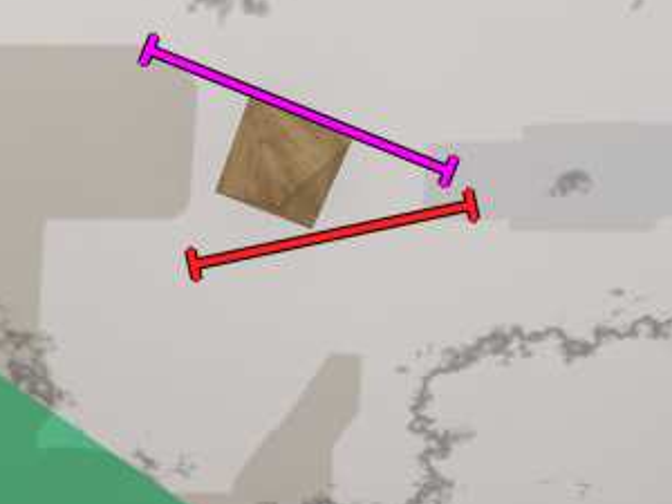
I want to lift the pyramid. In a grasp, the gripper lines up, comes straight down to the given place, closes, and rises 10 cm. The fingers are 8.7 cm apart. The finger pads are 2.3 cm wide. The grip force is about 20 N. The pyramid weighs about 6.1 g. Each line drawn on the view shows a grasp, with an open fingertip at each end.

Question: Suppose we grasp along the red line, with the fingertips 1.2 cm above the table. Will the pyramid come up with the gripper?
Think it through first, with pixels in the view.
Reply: Open fingertips: (193, 264) and (471, 205)
Way in: clear.
The fingers overlap it by 0.5 cm from their tips.
They meet a corner or a slope.
That's too steep for friction to hold.
Answer: No
